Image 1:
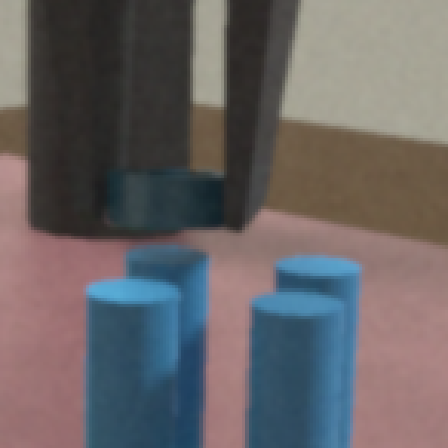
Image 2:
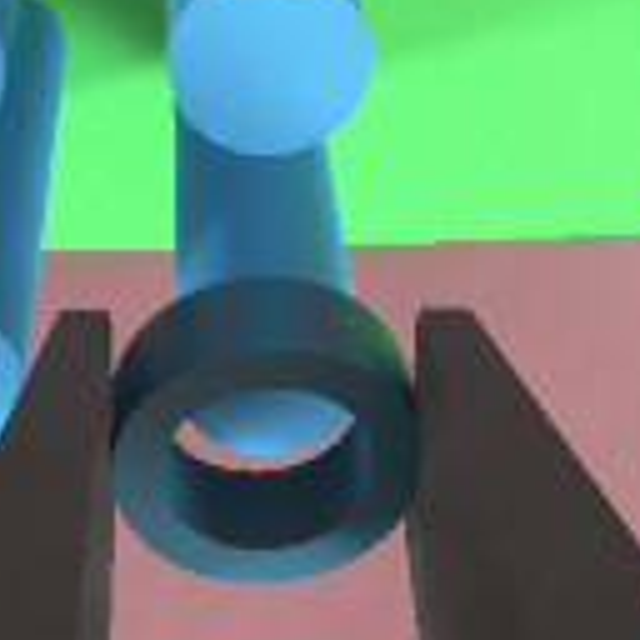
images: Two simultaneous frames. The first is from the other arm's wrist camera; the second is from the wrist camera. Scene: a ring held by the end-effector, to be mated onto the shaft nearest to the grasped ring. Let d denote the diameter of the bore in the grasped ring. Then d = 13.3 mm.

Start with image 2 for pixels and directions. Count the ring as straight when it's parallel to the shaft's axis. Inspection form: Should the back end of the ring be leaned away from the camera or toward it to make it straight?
The back end should be leaned 7° toward the camera.
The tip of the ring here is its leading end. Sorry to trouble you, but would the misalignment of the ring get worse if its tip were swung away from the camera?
No
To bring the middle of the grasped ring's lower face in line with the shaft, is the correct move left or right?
Right
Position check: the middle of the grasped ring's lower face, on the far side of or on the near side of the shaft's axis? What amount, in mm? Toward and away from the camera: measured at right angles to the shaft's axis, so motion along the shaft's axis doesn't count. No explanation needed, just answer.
2.0 mm to the near side
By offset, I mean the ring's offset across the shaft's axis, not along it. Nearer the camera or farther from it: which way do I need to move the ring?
Farther from it.
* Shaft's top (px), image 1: x=167, y=254
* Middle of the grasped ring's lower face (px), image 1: x=171, y=224
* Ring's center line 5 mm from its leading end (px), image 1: x=171, y=191
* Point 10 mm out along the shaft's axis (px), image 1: x=168, y=189
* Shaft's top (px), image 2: x=270, y=377
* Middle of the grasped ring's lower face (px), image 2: x=260, y=394
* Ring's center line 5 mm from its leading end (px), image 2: x=265, y=443
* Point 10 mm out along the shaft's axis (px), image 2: x=277, y=460
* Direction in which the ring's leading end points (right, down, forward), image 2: [-0.03, -0.42, 0.91]
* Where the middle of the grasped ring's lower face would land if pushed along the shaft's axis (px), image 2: x=257, y=354
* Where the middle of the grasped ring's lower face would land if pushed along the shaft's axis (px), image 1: x=170, y=258
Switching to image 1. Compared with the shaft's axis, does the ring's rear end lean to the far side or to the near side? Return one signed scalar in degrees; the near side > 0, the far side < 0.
-7
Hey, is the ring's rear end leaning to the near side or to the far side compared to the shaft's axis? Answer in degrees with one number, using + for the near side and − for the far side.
-7
